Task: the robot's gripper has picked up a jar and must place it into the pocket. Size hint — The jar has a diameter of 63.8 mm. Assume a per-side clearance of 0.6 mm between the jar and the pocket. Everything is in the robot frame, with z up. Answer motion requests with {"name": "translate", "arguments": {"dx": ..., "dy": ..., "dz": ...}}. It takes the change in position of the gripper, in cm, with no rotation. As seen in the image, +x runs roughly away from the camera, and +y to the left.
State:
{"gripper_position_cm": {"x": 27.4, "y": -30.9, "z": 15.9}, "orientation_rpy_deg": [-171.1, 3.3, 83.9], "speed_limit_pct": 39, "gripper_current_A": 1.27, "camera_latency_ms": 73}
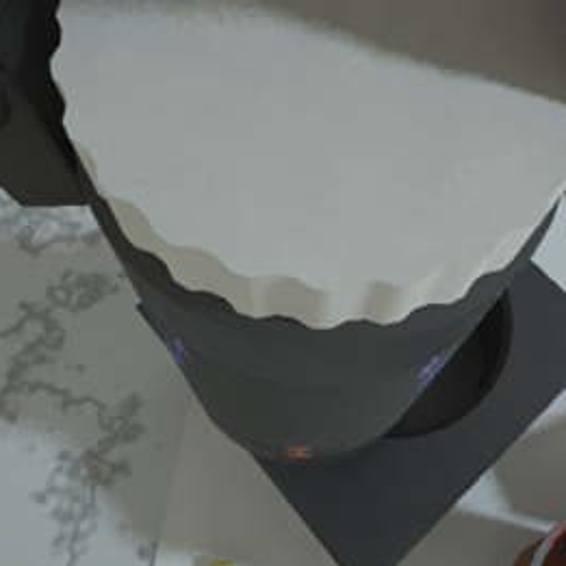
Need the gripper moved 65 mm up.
{"name": "translate", "arguments": {"dx": 0.0, "dy": 0.0, "dz": 6.5}}

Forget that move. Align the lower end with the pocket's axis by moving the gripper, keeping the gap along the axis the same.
{"name": "translate", "arguments": {"dx": 0.7, "dy": -2.4, "dz": 0.0}}

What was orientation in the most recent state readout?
[-171.1, 3.3, 83.9]
